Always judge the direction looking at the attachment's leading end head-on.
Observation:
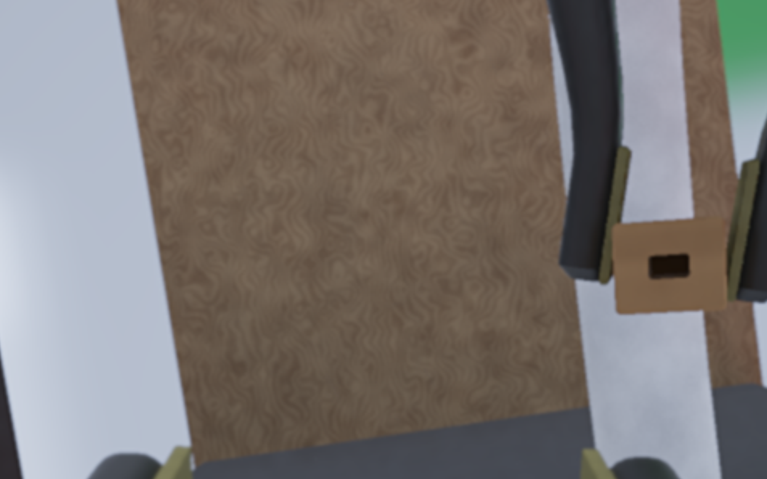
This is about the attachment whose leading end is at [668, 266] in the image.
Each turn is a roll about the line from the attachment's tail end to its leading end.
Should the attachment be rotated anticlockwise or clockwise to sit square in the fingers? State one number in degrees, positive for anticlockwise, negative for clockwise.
-11

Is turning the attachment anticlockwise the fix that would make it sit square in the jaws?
no
